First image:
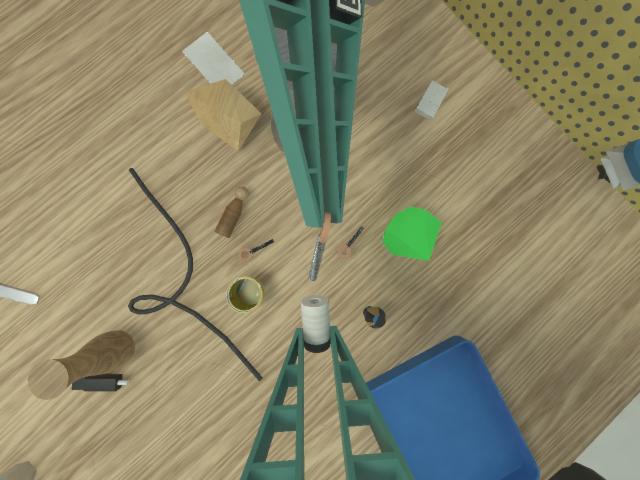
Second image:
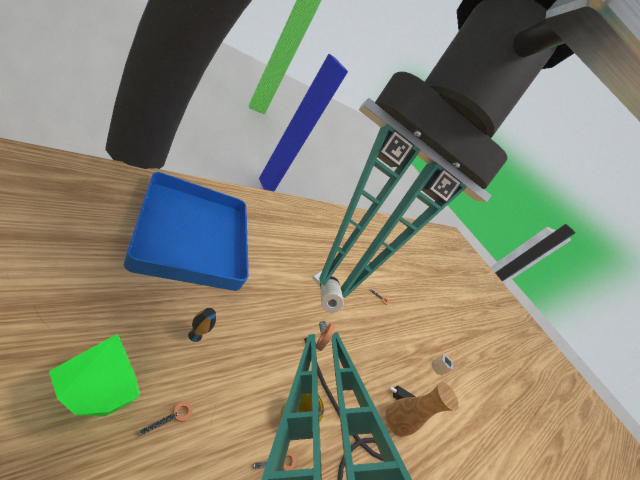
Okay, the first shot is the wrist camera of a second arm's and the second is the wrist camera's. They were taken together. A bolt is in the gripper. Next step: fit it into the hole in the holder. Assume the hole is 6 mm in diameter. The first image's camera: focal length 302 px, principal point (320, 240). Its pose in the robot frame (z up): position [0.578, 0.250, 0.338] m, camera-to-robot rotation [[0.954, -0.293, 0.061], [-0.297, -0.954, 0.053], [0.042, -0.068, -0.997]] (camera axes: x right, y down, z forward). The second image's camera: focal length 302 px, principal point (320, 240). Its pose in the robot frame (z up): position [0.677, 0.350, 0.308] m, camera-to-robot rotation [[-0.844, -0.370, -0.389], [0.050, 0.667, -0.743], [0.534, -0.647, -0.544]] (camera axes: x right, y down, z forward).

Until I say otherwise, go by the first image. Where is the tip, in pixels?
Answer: (312, 278)

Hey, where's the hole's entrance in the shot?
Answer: (314, 300)

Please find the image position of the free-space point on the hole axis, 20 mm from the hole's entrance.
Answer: (312, 265)

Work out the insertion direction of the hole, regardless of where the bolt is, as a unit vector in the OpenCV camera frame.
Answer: [0.05, 0.96, 0.27]

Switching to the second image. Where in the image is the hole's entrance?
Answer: (332, 303)

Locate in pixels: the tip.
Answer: (322, 324)

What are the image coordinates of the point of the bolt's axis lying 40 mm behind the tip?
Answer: (325, 339)

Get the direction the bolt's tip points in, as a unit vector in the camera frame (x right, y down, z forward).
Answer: [-0.03, 0.08, 1.00]

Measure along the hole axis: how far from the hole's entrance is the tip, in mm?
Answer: 7.2 mm

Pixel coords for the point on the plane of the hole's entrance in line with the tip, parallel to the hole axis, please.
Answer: (322, 318)

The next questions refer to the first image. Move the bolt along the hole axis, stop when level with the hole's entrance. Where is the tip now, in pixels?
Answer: (313, 290)

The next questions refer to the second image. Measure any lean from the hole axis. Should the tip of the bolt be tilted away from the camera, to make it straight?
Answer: No

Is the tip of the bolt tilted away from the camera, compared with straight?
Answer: Yes

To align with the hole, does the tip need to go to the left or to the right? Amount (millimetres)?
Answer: Right, 8.0 mm

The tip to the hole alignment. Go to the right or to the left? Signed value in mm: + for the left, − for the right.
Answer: -8.0

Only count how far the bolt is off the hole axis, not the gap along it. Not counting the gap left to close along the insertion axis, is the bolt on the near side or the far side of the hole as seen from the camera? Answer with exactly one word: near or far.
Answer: far

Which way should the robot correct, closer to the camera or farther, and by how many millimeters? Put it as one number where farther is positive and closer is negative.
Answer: -10.3 mm

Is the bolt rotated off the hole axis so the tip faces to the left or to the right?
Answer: Left

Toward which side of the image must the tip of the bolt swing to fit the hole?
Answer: Right

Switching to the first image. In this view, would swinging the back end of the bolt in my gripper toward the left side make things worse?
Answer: No

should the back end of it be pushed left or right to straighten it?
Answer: left
